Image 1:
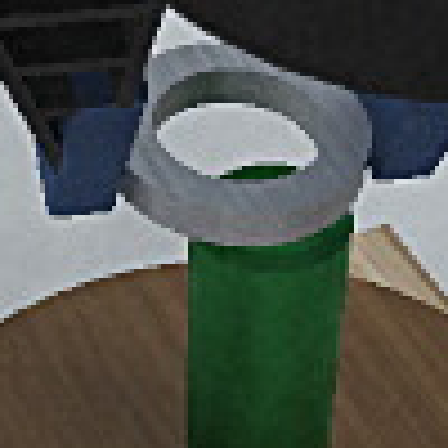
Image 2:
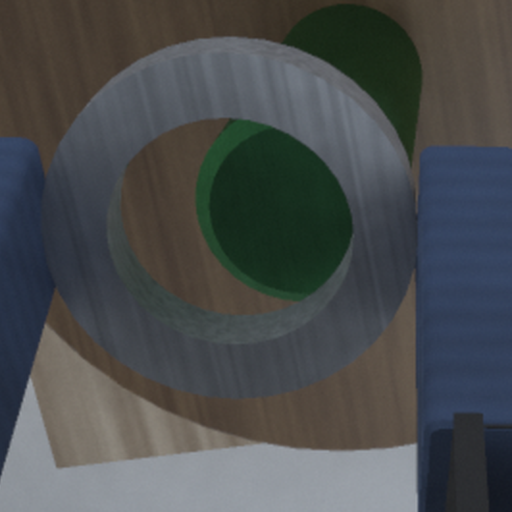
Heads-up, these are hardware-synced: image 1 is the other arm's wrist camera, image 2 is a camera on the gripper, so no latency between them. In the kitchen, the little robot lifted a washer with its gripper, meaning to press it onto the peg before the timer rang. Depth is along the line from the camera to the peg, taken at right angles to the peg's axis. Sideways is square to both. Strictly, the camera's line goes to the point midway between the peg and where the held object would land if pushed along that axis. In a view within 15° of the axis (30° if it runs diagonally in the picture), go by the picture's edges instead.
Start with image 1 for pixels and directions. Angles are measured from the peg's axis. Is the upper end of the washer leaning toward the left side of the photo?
No
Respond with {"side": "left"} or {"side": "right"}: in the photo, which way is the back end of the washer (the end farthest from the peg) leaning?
{"side": "right"}
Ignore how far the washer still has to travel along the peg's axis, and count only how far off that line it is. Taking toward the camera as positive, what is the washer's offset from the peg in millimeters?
-1.2 mm
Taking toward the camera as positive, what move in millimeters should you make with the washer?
1.2 mm
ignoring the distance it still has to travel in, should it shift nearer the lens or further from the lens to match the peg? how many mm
nearer the lens, 1.2 mm
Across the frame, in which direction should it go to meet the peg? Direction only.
right
